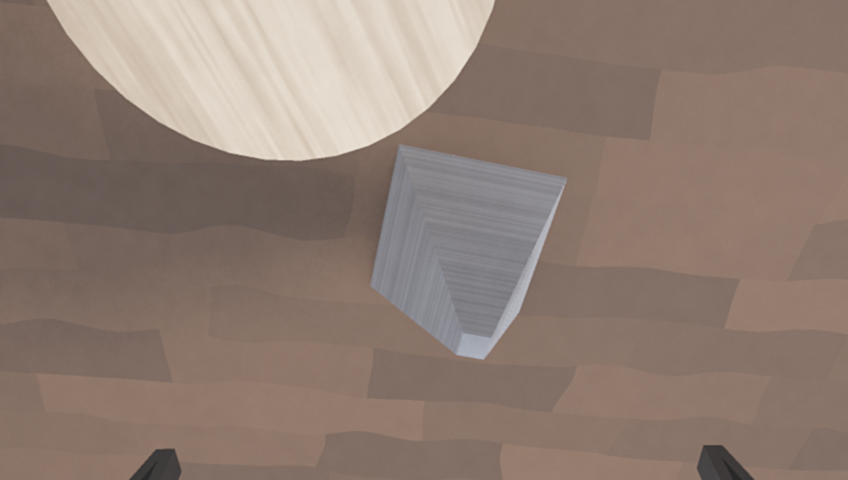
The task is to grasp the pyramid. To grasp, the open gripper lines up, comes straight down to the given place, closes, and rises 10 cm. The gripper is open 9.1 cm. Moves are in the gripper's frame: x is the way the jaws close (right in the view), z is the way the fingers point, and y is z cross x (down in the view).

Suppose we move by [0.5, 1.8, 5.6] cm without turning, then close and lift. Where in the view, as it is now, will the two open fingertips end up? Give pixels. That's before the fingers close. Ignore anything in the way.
[281, 335] and [626, 332]

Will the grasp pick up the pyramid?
No.
